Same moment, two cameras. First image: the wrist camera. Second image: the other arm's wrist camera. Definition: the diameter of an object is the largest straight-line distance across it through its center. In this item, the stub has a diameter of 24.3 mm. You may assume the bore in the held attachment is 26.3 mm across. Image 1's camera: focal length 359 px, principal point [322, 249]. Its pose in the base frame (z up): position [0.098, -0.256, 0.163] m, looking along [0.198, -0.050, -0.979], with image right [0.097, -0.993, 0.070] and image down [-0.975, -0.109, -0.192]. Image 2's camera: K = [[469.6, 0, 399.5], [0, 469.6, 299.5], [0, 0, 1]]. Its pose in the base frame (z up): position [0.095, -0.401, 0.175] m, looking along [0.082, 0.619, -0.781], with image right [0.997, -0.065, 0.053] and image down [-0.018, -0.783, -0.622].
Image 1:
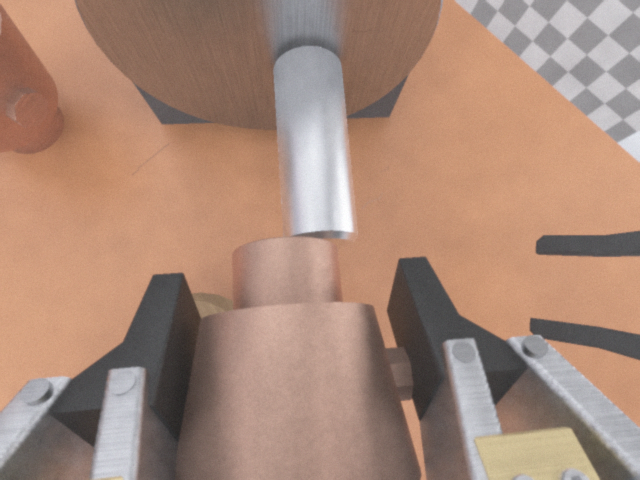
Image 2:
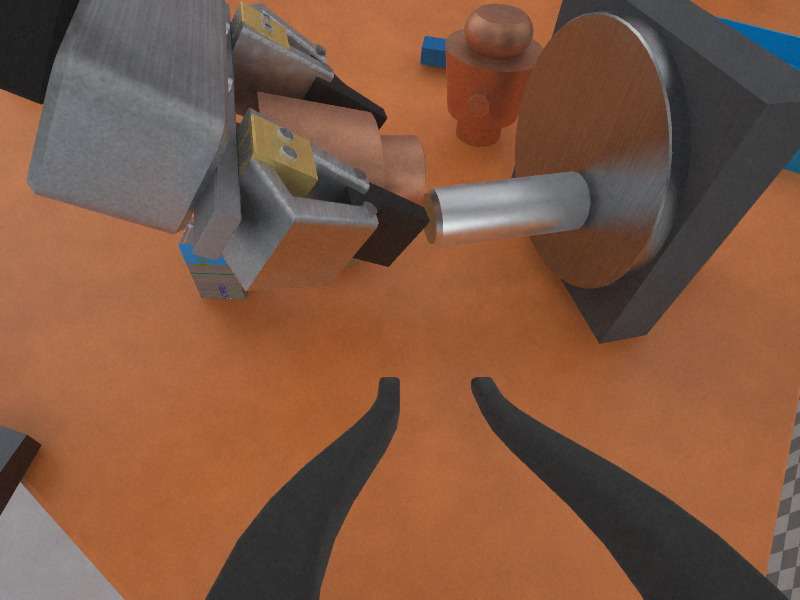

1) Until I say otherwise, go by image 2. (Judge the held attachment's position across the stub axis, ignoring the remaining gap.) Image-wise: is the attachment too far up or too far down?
Too far up
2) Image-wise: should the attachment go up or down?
Down
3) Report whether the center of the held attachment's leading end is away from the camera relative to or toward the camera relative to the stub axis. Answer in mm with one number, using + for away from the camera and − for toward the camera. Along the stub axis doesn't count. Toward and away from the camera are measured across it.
0
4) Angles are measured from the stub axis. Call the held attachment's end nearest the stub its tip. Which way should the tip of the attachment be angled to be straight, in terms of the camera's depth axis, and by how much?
Toward the camera, 3°
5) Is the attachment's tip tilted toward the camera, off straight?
No.
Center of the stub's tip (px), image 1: [321, 245]
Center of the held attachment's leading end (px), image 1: [285, 252]
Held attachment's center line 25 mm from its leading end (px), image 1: [290, 343]
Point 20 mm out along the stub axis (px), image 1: [326, 307]
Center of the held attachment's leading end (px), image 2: [414, 175]
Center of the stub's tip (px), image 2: [428, 219]
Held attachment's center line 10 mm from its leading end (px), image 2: [389, 175]
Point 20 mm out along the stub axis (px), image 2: [379, 225]
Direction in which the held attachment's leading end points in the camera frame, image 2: [0.96, -0.10, 0.26]
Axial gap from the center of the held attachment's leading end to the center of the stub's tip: 4 mm
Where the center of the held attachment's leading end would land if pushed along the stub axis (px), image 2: [424, 173]
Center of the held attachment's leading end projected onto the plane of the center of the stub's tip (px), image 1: [284, 238]
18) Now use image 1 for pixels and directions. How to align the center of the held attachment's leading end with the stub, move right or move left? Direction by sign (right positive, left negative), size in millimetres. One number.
11
